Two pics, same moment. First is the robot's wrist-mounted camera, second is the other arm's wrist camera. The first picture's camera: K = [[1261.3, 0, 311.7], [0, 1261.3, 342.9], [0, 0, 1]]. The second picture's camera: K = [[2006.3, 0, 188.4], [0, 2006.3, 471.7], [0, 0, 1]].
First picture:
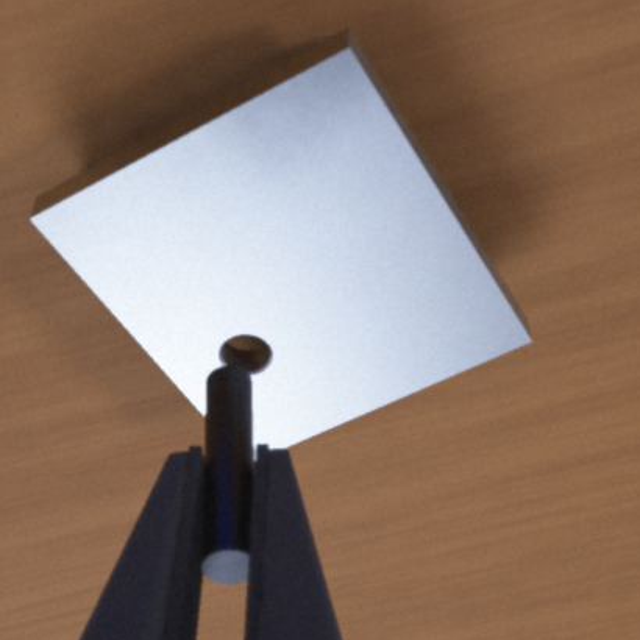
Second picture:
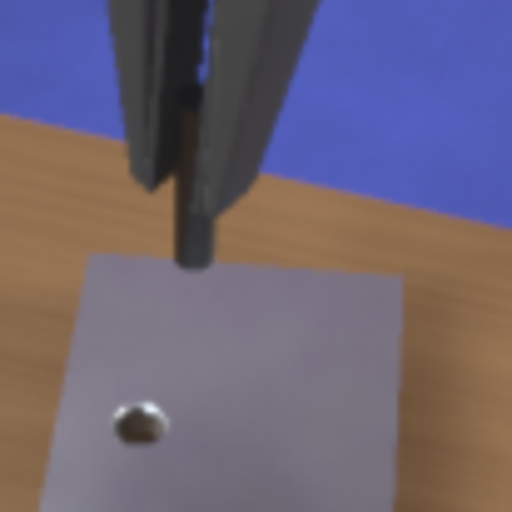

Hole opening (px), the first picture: (245, 355)
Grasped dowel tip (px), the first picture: (229, 382)
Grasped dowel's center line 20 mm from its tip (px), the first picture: (229, 497)
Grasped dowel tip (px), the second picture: (193, 256)
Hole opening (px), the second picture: (138, 425)
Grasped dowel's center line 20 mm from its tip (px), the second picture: (197, 155)
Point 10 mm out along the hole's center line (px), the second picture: (138, 379)
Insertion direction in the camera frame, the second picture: [-0.01, 0.65, 0.76]
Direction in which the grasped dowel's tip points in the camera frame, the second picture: [-0.02, 0.61, 0.79]
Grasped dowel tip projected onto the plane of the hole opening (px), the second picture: (192, 364)
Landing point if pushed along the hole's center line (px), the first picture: (235, 277)
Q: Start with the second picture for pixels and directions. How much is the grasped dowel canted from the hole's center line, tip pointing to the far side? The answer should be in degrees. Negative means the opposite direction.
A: +3
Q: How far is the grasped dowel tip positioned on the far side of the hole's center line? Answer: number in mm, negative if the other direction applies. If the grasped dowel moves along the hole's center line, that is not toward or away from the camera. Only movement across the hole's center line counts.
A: +12.6
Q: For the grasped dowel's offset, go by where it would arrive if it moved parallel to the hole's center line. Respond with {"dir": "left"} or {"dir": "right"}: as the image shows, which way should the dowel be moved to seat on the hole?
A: {"dir": "left"}
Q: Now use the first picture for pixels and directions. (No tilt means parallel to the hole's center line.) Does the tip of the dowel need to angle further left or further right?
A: Further right
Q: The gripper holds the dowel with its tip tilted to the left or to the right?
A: The tip is tilted to the left.
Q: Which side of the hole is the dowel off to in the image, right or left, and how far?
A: Left, 2.2 mm
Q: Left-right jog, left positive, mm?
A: -2.2 mm
